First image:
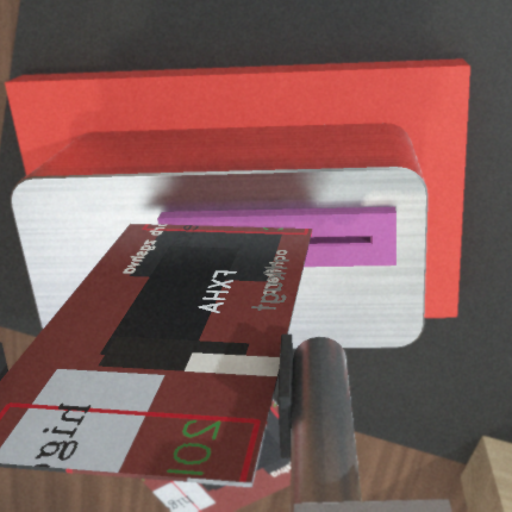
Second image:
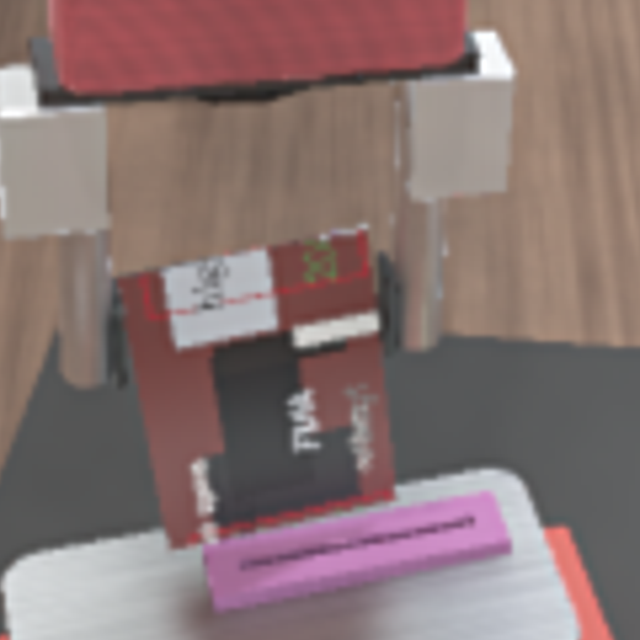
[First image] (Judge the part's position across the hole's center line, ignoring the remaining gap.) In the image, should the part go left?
No

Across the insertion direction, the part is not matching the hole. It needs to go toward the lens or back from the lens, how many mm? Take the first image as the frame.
Back from the lens, 0.8 mm.

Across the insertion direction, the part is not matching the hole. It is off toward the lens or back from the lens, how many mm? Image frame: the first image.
Toward the lens, 0.8 mm.

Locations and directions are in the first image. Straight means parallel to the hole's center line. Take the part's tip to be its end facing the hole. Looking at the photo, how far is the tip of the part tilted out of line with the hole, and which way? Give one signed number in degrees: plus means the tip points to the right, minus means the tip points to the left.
2.9°

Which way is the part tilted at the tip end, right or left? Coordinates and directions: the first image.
Right

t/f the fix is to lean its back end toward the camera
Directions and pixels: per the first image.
true

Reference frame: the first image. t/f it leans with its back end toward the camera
false
